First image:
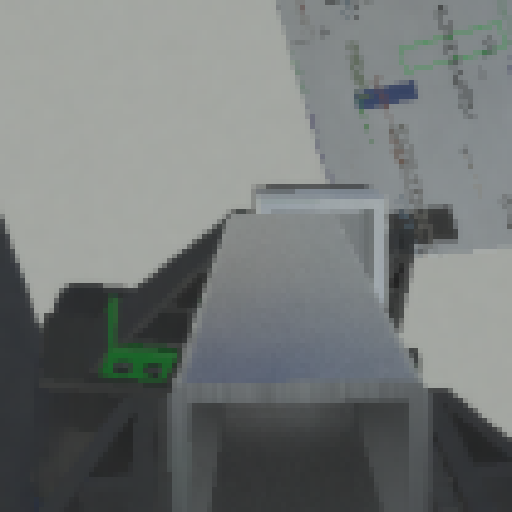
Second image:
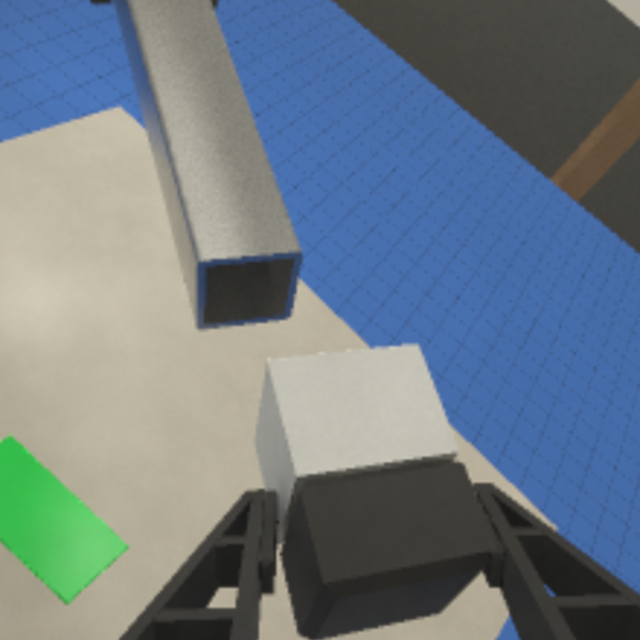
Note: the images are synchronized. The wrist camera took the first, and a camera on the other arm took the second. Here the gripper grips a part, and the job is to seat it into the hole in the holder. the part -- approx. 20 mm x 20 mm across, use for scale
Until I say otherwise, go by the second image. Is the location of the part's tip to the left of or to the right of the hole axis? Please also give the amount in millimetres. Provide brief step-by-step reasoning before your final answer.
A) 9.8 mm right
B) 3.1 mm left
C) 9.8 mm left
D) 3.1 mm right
Tip at x=247, y=292, hole at x=330, y=393
Gap along the axis ≈ 26.8 mm
Pushed straight in, it lands at x=276, y=408
Its miss has a component of 55.9 px to the left
Scale that way ≈ 5.68 px/mm
Offset = 55.9 / 5.68 = 9.8 mm
Answer: C
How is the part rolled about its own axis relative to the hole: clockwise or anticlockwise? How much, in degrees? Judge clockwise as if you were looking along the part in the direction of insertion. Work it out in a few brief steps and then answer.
Across its tip, its midline runs from x=196, y=298 to x=297, y=287
Matched to the hole, that would run from x=196, y=298 to x=297, y=287
So it's rolled about 0°
Answer: 0°
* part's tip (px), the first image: x=282, y=268
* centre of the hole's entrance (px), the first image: x=322, y=261
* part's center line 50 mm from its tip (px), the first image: x=286, y=320
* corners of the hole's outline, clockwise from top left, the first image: x=271, y=211, x=373, y=209, x=373, y=310, x=273, y=312
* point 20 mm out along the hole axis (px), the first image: x=331, y=276
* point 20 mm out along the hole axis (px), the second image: x=305, y=306
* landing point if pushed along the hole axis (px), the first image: x=275, y=249
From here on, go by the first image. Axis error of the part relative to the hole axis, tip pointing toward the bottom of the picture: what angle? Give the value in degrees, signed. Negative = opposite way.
0
